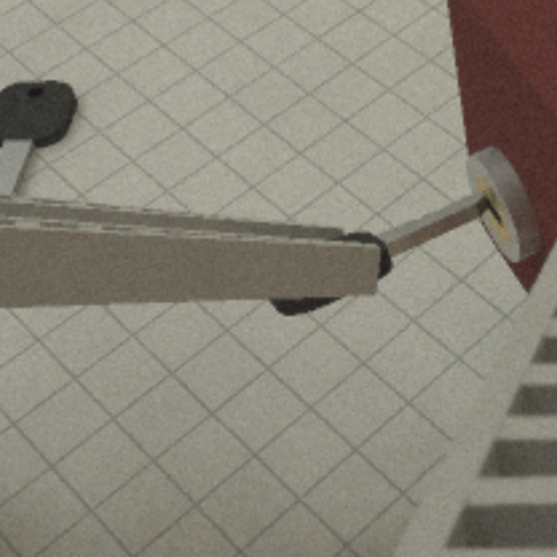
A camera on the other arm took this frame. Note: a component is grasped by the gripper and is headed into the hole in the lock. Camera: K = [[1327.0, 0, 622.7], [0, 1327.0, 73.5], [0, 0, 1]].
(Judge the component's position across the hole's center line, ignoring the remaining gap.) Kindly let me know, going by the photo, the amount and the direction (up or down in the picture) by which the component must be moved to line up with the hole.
Down, 2.1 mm
